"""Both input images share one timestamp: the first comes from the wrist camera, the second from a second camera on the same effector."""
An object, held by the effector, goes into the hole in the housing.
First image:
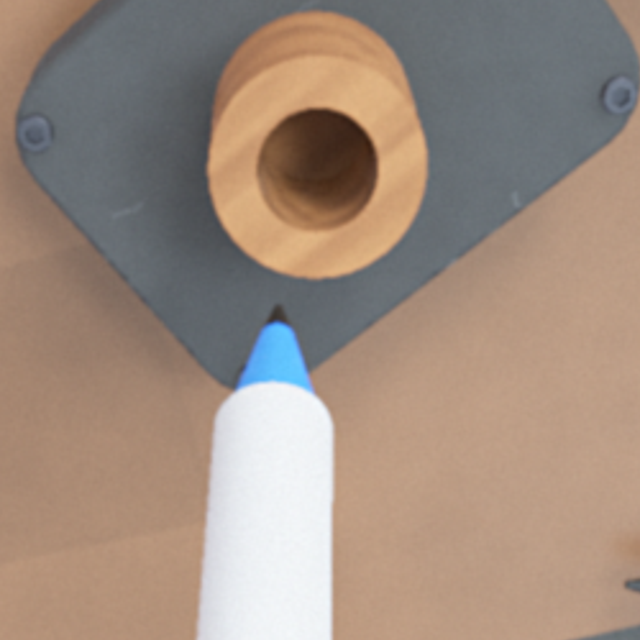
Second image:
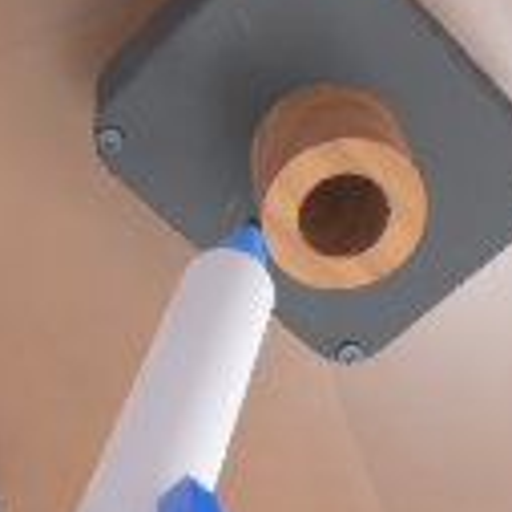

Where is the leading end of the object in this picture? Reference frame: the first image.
(278, 309)
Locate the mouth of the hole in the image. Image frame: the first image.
(317, 171)
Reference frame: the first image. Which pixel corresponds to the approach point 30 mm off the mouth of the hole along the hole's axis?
(324, 246)
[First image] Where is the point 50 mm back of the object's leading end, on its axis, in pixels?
(267, 565)
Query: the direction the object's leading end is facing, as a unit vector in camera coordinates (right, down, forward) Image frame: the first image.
[0.03, -0.76, 0.64]
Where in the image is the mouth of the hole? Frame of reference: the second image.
(343, 216)
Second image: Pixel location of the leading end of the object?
(254, 220)
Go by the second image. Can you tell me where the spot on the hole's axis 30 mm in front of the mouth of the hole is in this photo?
(369, 300)
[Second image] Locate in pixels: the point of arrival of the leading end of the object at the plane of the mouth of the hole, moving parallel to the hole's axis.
(250, 200)
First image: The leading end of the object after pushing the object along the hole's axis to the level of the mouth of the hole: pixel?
(277, 288)
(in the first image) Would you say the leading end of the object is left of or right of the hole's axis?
Left
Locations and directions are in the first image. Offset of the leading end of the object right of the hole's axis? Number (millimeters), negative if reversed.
-6
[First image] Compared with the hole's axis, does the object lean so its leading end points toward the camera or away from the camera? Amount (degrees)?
Toward, 14°
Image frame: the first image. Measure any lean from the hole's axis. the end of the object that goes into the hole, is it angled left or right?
right
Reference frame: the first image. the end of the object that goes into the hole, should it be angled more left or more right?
left
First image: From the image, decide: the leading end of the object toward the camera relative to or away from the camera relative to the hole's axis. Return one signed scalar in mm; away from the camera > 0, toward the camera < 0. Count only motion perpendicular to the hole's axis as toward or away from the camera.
16
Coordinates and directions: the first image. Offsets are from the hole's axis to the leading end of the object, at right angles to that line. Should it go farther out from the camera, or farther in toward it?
Farther in toward the camera, 16 mm.
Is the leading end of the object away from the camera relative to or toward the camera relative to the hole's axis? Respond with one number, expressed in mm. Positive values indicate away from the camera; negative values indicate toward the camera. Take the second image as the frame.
-8
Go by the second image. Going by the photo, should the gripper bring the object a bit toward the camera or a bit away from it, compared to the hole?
A bit away from the camera, 8 mm.
